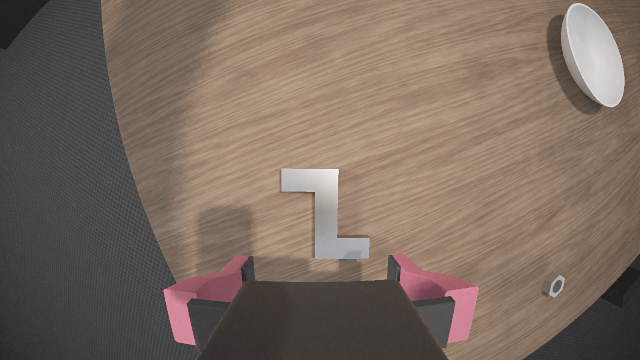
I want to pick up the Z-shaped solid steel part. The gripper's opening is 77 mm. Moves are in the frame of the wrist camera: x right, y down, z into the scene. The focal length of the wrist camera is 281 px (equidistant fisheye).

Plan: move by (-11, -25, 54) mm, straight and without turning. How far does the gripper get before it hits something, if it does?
All the way

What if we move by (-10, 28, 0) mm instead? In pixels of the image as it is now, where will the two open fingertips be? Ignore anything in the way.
(241, 313) and (367, 314)

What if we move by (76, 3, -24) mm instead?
(395, 292) and (515, 275)

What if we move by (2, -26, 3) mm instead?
(258, 228) and (391, 227)

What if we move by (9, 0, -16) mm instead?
(265, 282) and (410, 279)
